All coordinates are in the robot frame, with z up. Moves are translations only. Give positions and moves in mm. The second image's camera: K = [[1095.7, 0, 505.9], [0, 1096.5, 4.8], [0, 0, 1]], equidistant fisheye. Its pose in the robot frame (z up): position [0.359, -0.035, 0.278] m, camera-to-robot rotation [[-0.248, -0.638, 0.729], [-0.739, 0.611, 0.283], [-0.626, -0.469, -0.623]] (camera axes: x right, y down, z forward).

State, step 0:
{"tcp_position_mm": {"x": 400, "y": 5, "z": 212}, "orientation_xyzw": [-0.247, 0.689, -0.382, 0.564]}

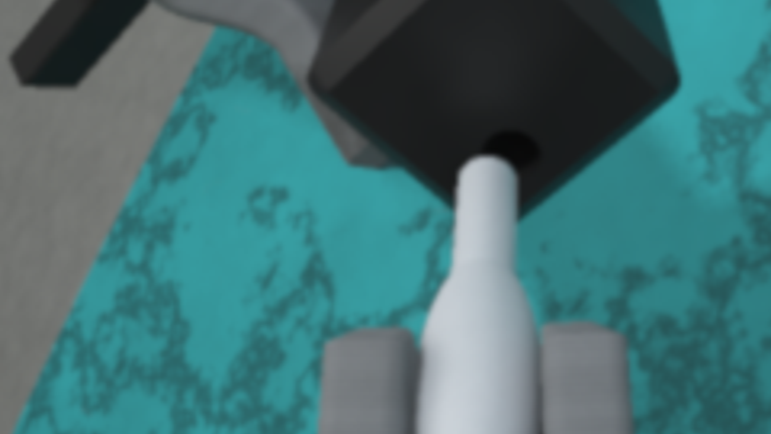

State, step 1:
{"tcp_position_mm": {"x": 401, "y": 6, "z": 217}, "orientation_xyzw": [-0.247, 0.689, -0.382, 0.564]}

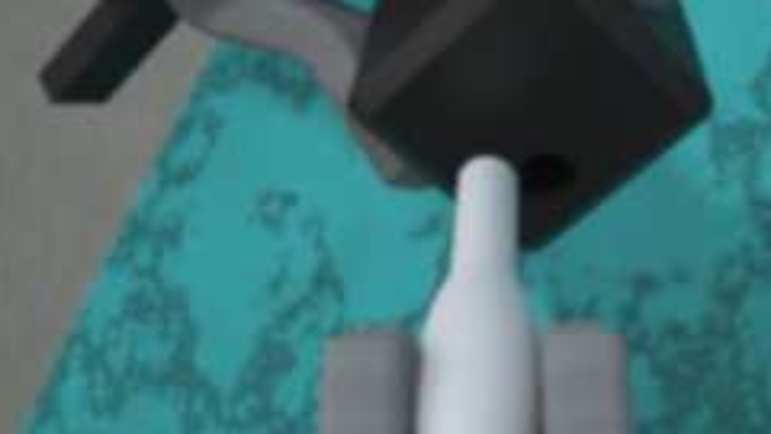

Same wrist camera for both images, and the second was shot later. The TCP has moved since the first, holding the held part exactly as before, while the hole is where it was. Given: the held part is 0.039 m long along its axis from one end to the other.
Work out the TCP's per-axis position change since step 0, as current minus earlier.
{"x": 1, "y": 1, "z": 5}
